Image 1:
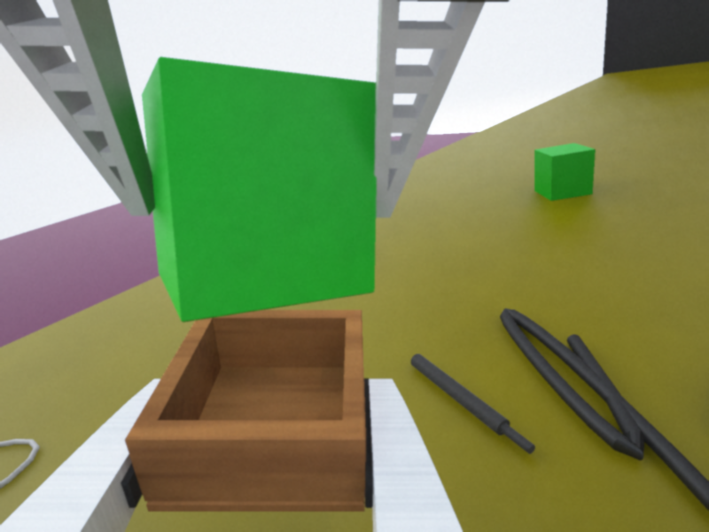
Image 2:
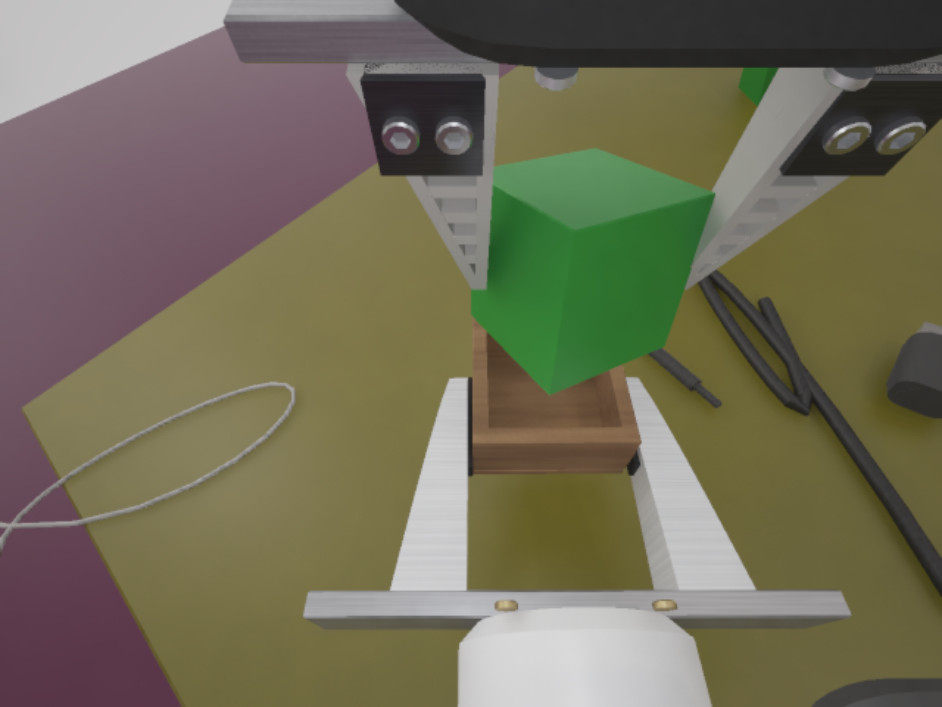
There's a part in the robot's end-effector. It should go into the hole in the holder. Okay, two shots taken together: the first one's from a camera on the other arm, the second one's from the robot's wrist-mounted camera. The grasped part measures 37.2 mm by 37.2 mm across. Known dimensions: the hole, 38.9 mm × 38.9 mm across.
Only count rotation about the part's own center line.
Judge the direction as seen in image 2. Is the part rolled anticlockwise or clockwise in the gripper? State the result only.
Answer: Anticlockwise
